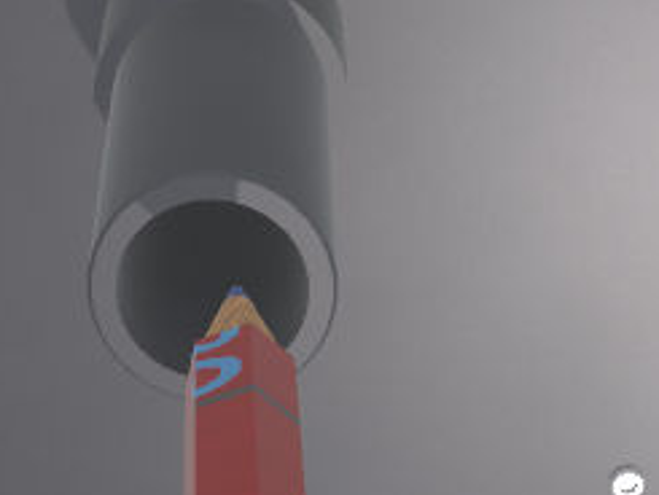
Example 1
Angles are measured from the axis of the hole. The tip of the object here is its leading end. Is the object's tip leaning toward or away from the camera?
It's leaning away from the camera.
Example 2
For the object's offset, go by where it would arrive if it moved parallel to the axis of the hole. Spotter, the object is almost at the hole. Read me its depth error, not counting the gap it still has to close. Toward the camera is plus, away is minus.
+1 mm
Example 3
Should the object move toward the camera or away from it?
away
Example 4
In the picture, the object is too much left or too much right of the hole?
Too much right
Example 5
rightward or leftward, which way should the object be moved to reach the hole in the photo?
leftward
